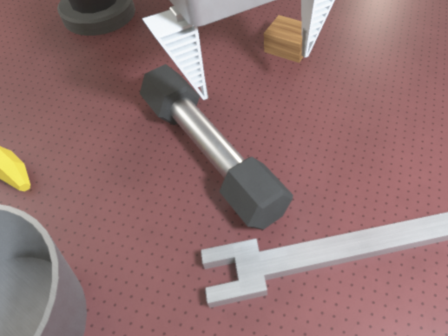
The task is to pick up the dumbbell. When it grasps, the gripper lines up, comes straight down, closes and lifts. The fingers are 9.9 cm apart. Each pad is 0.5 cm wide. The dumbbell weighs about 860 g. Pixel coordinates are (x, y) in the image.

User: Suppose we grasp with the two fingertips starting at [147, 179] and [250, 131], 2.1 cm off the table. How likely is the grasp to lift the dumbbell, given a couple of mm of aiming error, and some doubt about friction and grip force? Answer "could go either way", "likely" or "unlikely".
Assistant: could go either way
